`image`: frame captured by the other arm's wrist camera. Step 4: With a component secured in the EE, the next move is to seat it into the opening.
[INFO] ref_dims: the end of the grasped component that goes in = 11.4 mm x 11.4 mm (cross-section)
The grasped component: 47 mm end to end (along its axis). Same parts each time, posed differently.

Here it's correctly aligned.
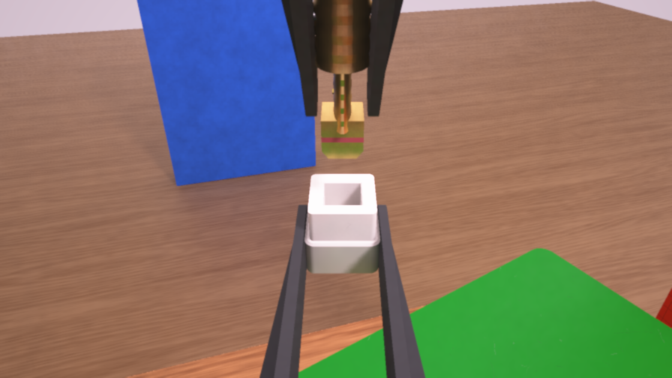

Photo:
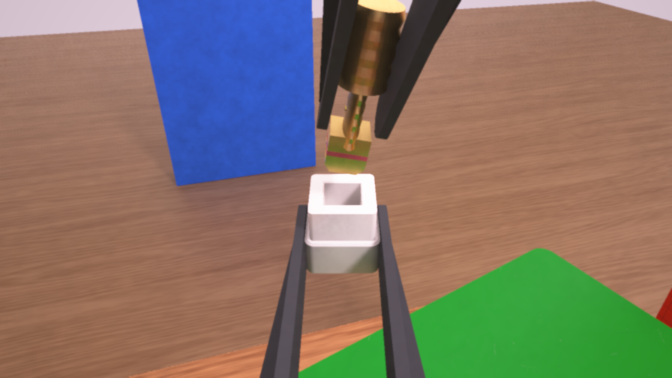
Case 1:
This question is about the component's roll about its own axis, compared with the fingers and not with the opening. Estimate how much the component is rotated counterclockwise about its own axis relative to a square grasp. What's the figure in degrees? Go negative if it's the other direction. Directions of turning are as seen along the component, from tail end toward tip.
0

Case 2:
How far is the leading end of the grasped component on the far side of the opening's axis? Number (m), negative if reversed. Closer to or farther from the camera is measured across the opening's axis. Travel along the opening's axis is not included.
0.000

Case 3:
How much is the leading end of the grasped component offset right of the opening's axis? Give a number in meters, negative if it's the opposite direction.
0.000

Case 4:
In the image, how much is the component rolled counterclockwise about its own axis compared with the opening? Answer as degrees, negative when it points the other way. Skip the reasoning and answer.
0

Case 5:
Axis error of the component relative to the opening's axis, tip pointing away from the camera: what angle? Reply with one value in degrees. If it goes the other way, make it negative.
0
